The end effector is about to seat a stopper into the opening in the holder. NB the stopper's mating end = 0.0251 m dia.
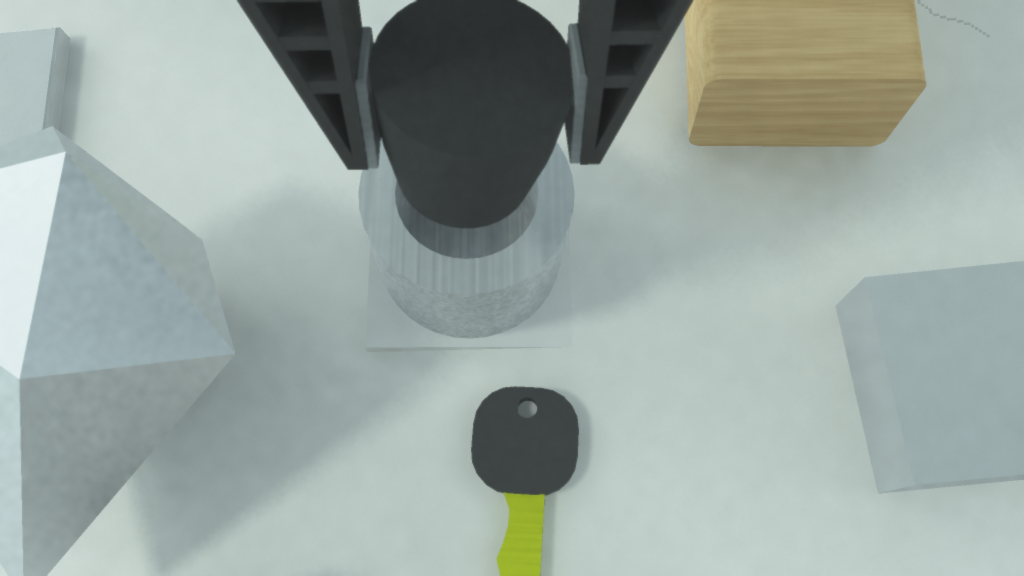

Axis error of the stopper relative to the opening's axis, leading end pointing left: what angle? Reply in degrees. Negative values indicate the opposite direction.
5
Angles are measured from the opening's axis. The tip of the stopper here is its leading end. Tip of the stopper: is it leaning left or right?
Left.
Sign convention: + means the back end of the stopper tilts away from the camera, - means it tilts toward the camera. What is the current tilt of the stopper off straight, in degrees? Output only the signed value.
+5
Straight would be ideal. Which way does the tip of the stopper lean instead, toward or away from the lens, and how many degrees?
Toward the lens, 5°
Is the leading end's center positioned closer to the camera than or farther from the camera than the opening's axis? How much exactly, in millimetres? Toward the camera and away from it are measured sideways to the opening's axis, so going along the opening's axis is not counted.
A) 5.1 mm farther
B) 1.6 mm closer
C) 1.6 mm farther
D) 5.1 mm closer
D
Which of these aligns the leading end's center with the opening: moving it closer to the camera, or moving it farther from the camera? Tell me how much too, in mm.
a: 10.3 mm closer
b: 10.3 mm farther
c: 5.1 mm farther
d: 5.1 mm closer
c
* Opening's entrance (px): [466, 191]
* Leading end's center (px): [464, 168]
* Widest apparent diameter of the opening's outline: 143 px
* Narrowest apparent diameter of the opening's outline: 129 px
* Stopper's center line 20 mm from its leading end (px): [472, 88]
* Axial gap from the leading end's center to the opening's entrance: 19.2 mm
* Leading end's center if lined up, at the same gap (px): [464, 139]
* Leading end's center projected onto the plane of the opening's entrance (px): [467, 218]
